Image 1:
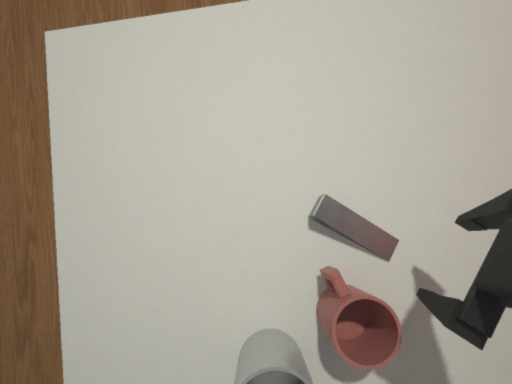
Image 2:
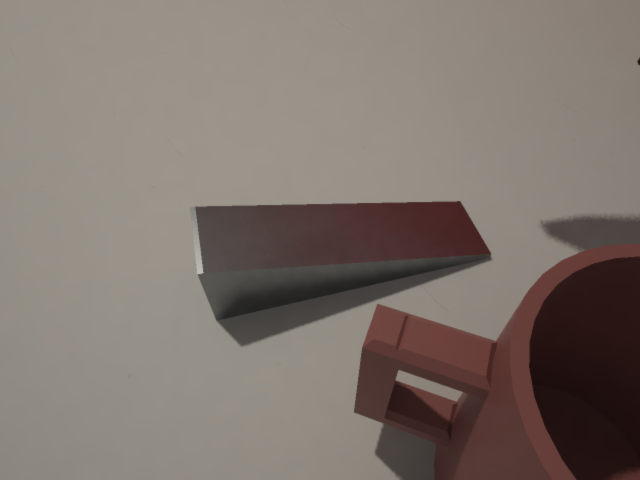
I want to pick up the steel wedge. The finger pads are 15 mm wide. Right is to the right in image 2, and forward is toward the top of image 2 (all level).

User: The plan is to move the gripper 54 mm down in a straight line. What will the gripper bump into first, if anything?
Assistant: Nothing
